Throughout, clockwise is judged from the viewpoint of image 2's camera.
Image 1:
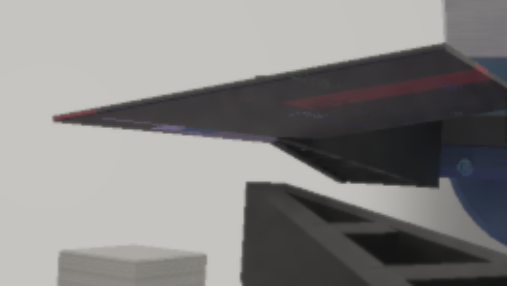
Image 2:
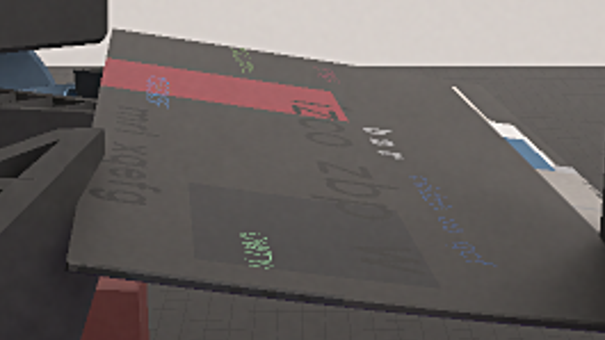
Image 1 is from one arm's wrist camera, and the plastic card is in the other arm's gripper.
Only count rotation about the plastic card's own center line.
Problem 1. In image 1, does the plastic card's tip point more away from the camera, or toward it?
toward

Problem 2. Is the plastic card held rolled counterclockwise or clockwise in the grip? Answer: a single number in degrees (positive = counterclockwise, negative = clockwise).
-10
